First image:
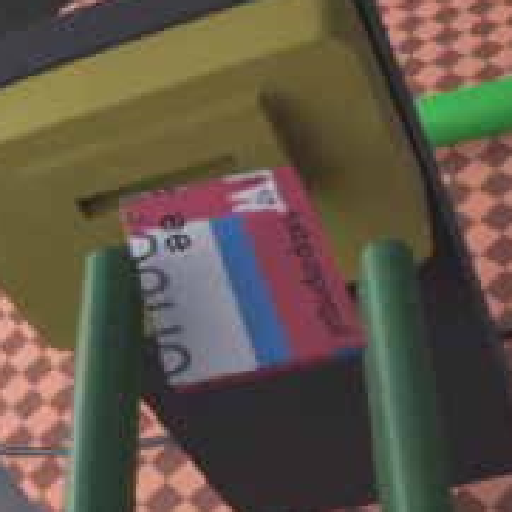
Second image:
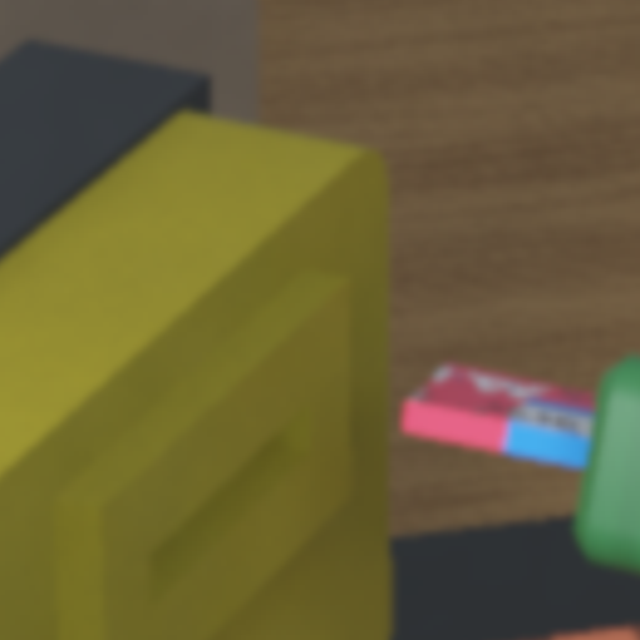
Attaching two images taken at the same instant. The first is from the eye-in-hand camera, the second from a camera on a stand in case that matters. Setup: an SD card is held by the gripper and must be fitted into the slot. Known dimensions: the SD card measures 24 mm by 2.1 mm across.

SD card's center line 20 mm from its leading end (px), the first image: (244, 294)
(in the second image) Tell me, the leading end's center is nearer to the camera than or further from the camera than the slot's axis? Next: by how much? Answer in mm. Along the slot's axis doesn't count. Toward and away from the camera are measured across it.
7.0 mm further
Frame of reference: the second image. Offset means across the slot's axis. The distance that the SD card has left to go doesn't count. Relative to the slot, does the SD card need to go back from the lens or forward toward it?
Forward toward the lens, 7.0 mm.
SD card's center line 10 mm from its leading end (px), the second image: (560, 423)
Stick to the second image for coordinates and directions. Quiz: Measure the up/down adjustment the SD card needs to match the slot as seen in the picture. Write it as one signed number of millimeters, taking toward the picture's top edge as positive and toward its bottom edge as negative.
-10.2 mm
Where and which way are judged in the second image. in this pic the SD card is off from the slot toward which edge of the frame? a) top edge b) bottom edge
a
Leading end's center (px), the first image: (207, 186)
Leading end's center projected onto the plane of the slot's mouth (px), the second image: (298, 369)
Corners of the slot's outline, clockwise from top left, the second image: (149, 555), (310, 400), (311, 451), (150, 608)
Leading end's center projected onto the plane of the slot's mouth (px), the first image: (211, 139)
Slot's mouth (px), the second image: (232, 502)
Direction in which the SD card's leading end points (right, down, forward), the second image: [-0.98, -0.20, -0.01]
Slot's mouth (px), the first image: (157, 187)
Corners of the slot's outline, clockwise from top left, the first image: (74, 201), (232, 153), (243, 173), (87, 219)
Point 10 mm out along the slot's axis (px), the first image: (151, 234)
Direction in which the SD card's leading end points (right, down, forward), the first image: [-0.29, -0.71, 0.65]
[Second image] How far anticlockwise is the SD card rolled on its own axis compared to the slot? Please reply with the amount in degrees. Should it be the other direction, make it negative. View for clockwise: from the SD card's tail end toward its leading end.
-21
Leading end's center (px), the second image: (424, 395)
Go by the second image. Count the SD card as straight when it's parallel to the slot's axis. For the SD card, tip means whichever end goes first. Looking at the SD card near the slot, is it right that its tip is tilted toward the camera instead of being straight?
Yes
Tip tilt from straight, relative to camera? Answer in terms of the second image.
16° toward the camera.
